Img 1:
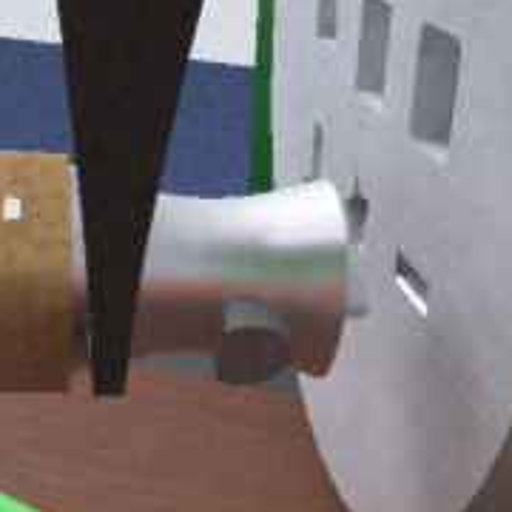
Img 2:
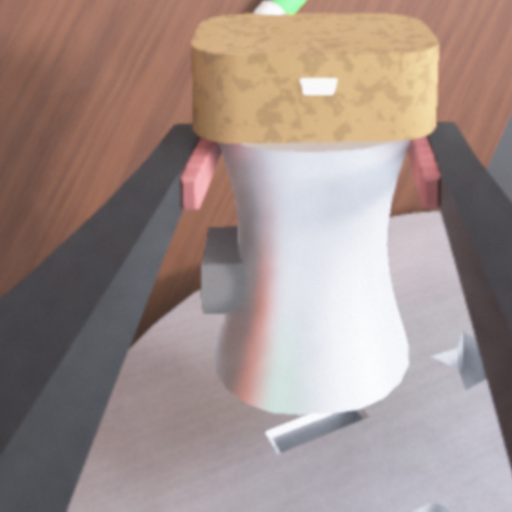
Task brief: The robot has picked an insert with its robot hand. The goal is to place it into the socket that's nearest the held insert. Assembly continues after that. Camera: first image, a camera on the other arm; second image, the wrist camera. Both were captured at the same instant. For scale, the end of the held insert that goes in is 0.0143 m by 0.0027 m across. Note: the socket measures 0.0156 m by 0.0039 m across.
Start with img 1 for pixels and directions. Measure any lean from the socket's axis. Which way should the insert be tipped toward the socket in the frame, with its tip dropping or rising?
rising

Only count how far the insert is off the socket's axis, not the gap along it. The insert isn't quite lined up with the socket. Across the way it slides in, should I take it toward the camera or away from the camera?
away

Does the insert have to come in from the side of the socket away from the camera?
No
